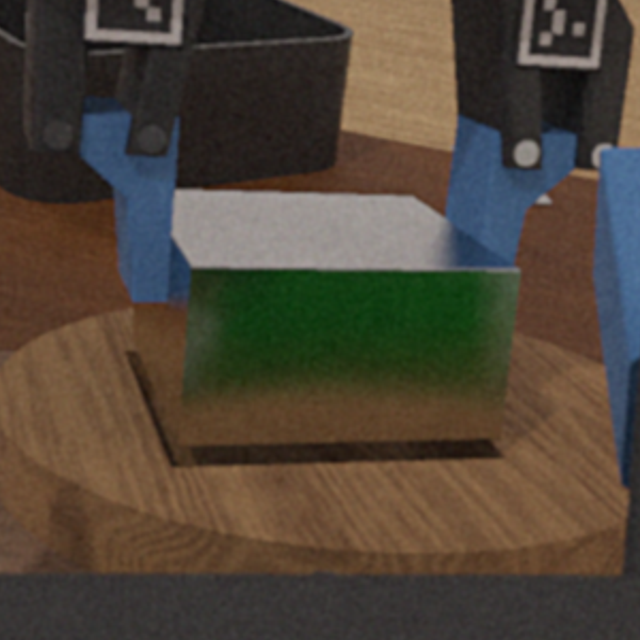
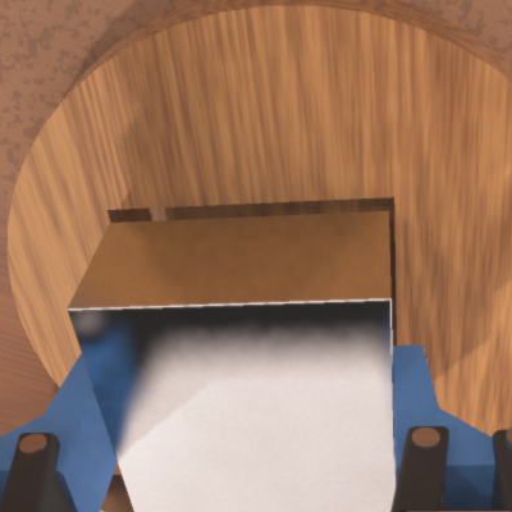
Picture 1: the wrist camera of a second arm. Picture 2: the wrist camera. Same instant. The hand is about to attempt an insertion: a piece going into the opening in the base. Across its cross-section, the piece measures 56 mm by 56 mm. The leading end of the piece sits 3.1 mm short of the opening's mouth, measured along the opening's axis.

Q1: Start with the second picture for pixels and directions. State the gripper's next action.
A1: It's lined up and straight, so slide it straight in.
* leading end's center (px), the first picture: [303, 384]
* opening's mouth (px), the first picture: [301, 400]
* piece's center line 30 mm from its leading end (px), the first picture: [316, 227]
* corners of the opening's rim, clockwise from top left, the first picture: [124, 350], [400, 349], [507, 458], [171, 467]
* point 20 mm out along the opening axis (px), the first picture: [310, 297]
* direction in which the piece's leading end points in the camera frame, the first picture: [-0.09, 0.98, 0.20]
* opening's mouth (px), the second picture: [265, 321]
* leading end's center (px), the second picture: [263, 329]
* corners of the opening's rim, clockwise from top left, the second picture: [107, 209], [394, 197], [398, 414], [162, 418]
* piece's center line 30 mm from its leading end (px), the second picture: [247, 423]
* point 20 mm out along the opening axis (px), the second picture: [254, 379]
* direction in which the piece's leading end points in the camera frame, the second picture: [0.06, -0.64, 0.77]
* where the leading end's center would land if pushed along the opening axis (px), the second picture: [265, 321]
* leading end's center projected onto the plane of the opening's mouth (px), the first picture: [301, 400]
